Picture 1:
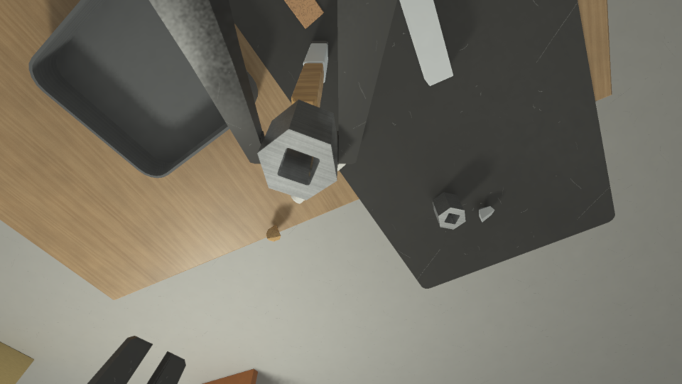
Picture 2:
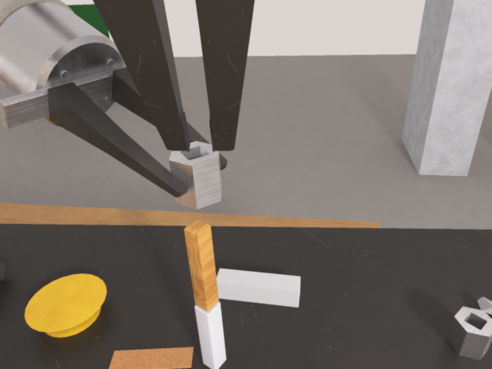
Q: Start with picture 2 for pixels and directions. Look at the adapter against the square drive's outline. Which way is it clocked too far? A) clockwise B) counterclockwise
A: A
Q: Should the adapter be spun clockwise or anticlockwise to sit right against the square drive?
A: anticlockwise
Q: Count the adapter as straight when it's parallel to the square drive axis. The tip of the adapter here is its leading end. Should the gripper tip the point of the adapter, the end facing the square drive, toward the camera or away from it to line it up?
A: Toward the camera
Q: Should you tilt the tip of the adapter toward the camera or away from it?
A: toward
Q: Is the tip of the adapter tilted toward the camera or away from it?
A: away
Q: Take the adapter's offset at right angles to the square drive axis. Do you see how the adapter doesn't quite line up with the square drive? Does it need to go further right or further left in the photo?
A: It needs to go further left.
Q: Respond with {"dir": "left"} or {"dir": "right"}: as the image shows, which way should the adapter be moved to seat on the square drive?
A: {"dir": "left"}
